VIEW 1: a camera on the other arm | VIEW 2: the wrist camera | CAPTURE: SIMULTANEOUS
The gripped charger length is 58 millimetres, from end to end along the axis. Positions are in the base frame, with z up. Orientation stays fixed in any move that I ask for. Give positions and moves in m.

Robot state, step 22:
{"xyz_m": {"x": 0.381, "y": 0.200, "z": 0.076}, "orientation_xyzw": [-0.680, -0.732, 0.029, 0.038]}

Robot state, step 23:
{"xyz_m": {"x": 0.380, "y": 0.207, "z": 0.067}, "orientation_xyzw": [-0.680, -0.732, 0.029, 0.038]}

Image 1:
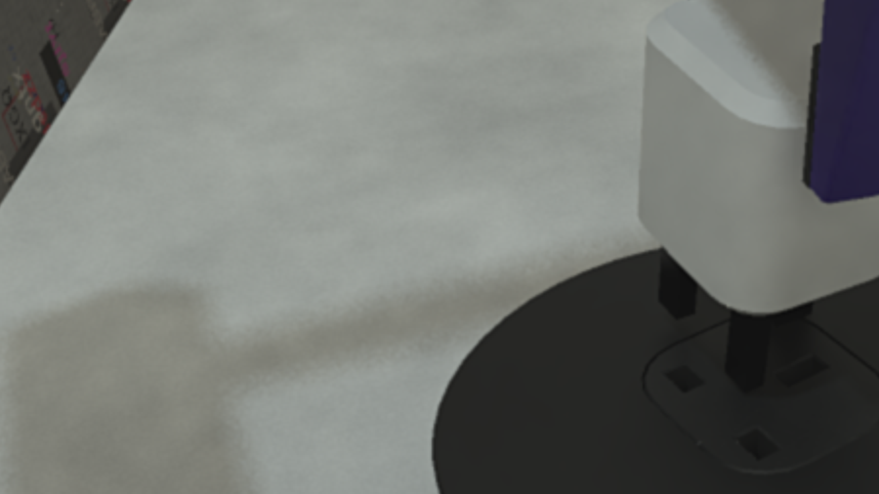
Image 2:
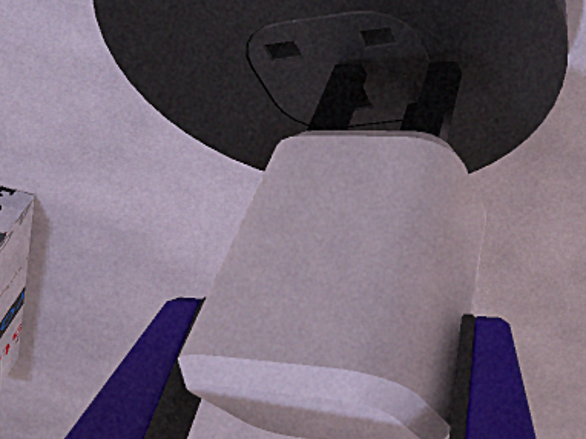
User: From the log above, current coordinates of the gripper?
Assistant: {"x": 0.380, "y": 0.207, "z": 0.067}

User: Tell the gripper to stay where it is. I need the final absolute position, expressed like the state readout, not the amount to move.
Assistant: {"x": 0.380, "y": 0.207, "z": 0.067}
